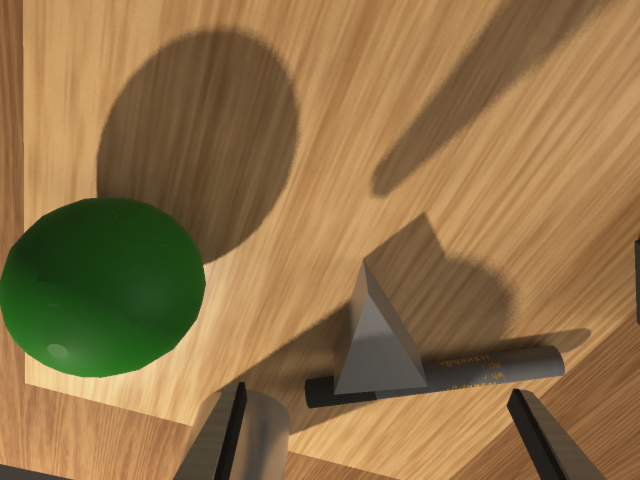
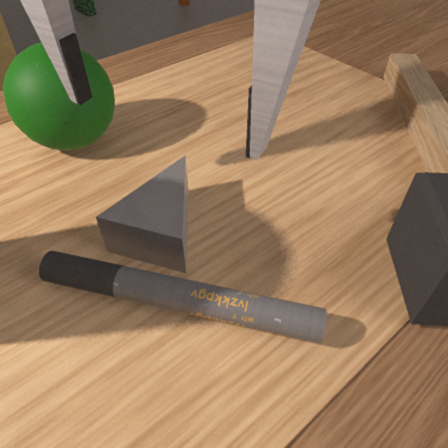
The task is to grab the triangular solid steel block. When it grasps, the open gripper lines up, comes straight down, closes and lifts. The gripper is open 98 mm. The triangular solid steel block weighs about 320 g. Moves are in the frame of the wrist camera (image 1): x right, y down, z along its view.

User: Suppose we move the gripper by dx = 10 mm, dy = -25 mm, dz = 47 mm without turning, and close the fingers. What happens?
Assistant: It's held firmly, and lifts cleanly.
